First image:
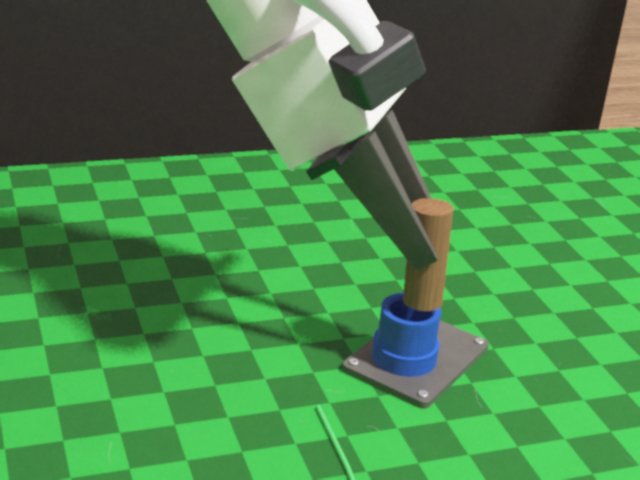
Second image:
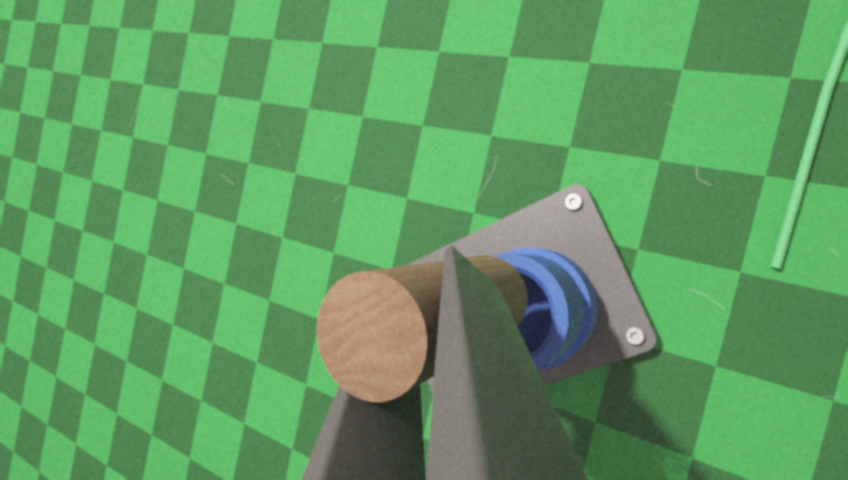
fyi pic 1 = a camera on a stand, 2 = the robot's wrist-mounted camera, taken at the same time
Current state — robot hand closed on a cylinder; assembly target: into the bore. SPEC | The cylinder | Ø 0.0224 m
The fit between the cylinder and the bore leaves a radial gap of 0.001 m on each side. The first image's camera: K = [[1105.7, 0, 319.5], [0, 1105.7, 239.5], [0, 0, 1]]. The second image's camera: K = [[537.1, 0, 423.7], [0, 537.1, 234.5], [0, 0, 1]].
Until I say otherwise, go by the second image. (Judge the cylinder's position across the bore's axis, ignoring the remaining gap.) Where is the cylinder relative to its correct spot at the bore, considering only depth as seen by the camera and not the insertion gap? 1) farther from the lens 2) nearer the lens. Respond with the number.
1
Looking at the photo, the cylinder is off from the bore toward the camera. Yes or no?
No
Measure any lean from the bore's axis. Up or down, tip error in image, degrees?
Up 3°
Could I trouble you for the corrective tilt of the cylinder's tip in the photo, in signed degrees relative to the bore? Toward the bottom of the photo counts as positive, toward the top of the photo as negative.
+3°
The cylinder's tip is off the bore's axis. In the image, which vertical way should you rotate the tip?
Down
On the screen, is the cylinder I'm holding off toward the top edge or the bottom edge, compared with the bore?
top
